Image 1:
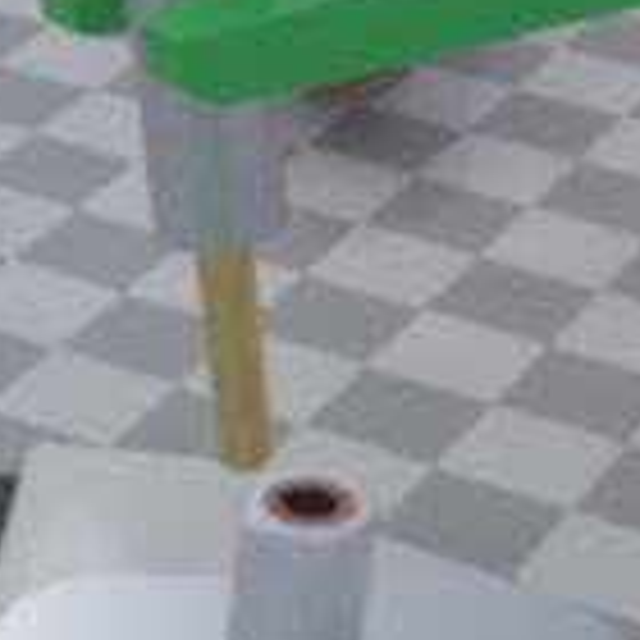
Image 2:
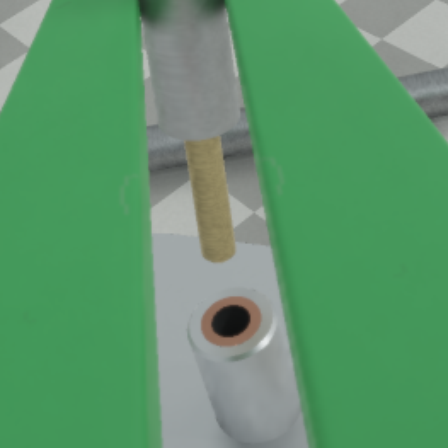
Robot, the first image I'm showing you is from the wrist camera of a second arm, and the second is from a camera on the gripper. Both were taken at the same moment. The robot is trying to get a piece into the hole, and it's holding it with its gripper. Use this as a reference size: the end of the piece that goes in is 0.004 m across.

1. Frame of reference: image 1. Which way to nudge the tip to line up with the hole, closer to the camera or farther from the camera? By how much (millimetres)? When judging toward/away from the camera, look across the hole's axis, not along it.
farther, 3 mm
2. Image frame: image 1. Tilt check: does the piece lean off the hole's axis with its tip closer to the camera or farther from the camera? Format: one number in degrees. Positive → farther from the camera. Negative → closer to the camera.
-2
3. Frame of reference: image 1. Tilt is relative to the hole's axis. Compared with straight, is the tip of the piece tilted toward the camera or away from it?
The tip is tilted 2° toward the camera.
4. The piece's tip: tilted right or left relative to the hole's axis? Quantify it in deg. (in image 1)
right, 10°
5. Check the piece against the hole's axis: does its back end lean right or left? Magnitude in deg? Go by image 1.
left, 10°
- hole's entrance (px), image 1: [309, 502]
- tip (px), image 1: [246, 464]
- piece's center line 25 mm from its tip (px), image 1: [210, 124]
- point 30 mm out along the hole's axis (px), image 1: [354, 107]
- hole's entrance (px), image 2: [230, 321]
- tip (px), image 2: [219, 255]
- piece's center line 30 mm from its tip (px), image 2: [184, 19]
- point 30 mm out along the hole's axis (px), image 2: [161, 112]
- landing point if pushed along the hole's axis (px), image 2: [228, 283]
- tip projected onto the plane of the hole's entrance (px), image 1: [241, 517]
